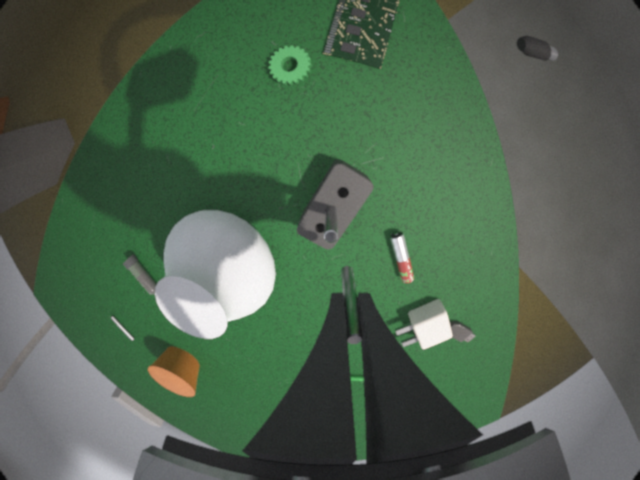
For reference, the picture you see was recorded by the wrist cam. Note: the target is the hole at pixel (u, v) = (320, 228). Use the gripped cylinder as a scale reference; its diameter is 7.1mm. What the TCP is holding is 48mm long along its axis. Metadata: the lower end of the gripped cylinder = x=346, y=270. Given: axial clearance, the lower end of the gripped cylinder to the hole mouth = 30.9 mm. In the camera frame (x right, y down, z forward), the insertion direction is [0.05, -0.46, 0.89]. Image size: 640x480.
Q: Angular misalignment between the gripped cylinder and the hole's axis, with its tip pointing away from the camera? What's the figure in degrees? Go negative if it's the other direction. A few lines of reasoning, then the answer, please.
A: If it were straight, the gripped cylinder would be seen about 34° from end-on
It's seen about 38° from end-on
Its back end leans 38 - 34 = 4° farther from the camera, so its tip points closer to the camera
So: -4
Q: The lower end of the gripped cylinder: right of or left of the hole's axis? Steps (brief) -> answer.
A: Tip at x=346, y=270, hole at x=320, y=228
Gap along the axis ≈ 30.9 mm
Pushed straight in, it lands at x=344, y=244
Its miss has a component of 24.5 px right
Scale that way ≈ 1.51 px/mm
Offset = 24.5 / 1.51 = 16.2 mm
So: Right
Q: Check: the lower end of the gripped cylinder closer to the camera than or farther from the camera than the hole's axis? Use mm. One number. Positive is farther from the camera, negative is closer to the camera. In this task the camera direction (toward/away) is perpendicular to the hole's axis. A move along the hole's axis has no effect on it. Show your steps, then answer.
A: Tip at x=346, y=270, hole at x=320, y=228
Gap along the axis ≈ 30.9 mm
Pushed straight in, it lands at x=344, y=244
Its miss has a component of 16.1 px farther from the camera
Scale that way ≈ 1.35 px/mm
Offset = 16.1 / 1.35 = 11.9 mm
So: 11.9
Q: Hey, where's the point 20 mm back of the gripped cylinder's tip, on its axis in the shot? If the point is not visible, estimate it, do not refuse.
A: x=349, y=294
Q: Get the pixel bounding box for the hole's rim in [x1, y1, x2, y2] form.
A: [314, 222, 325, 233]
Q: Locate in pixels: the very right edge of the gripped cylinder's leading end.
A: x=352, y=269
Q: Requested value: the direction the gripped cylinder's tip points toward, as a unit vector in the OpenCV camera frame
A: [0.02, -0.51, 0.86]
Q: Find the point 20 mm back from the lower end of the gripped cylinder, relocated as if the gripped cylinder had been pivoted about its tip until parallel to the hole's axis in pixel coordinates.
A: x=348, y=292
